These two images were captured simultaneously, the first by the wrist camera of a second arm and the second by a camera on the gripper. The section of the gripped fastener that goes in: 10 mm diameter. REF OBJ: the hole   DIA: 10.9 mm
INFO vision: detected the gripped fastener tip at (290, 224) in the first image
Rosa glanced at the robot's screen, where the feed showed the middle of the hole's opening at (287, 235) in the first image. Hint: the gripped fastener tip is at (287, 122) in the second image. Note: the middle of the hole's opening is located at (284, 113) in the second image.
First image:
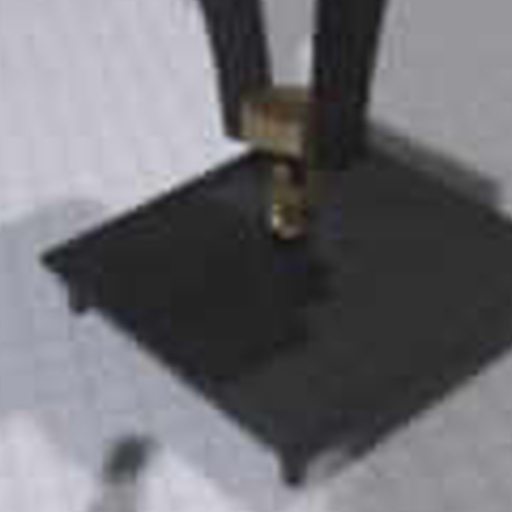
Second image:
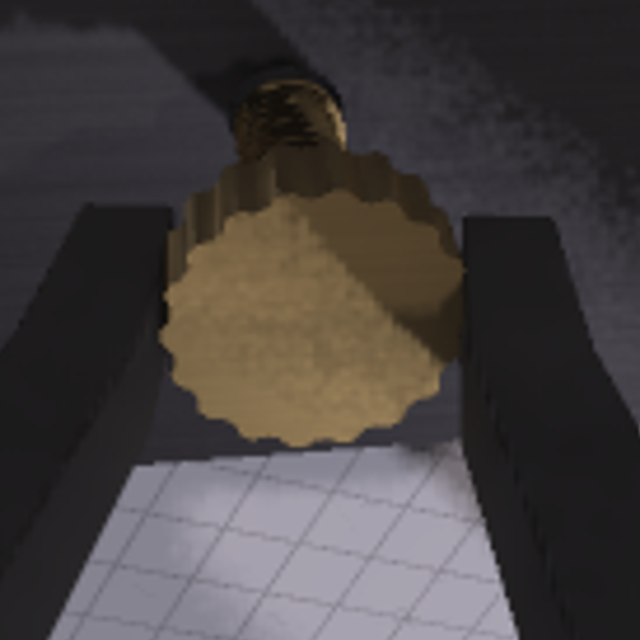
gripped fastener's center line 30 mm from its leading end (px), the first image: (296, 108)
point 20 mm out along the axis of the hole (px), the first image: (282, 164)
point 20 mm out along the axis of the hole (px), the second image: (304, 260)
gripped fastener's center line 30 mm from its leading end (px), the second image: (316, 314)
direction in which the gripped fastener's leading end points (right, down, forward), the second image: [-0.17, -0.46, 0.87]
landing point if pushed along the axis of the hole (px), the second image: (285, 105)
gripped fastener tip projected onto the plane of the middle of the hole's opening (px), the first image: (290, 233)
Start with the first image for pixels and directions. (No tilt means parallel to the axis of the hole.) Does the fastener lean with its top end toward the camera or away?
away
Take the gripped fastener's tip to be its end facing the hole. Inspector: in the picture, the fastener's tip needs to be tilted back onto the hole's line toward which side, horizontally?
Right
